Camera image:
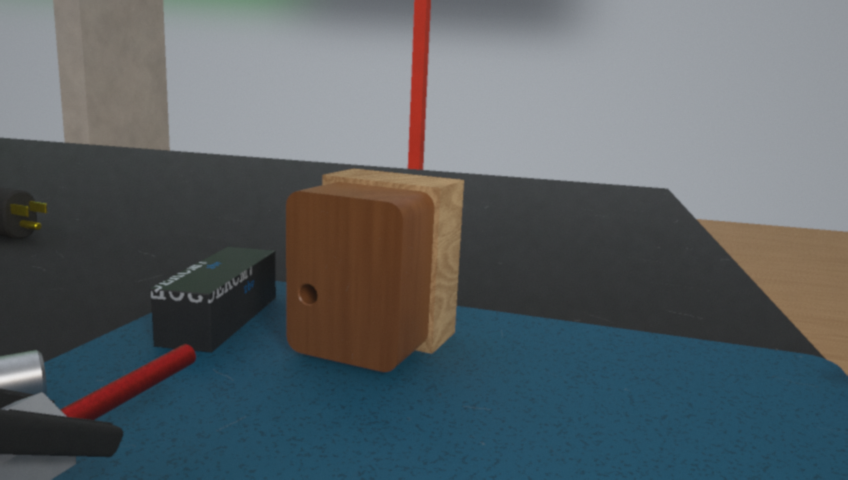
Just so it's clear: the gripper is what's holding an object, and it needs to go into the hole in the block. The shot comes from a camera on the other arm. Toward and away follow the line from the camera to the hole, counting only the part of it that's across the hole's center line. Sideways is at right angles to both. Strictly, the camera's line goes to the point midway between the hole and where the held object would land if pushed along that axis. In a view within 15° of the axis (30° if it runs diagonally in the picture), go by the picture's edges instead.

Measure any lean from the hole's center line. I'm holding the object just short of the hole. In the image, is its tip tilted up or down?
Up

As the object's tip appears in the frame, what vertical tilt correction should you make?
Tip tilted down

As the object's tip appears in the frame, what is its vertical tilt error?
Tip tilted up
